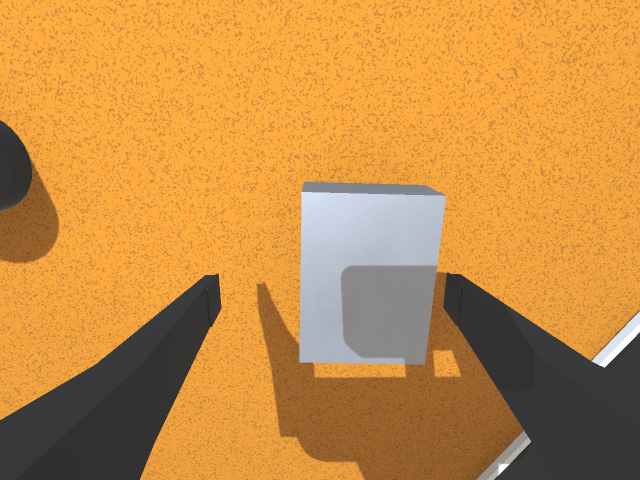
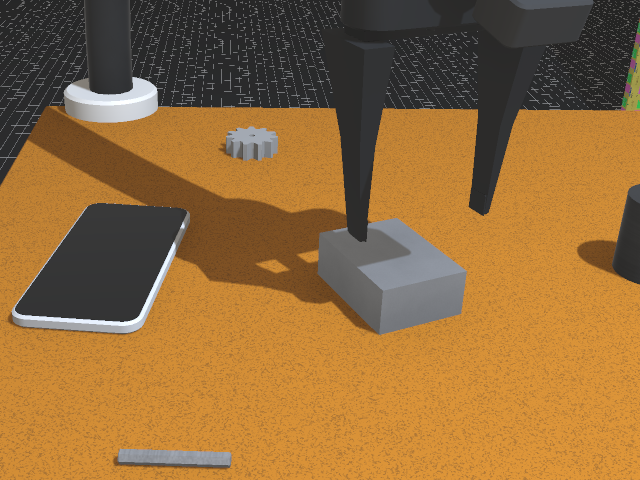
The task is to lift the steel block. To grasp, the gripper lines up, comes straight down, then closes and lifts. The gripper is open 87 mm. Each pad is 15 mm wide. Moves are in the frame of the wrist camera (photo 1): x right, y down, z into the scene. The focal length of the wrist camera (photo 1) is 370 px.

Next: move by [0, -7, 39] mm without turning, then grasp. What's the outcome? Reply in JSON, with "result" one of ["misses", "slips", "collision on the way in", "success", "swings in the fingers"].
{"result": "collision on the way in"}

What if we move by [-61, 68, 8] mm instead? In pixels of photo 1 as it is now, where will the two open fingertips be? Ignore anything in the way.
[75, 455] and [288, 454]
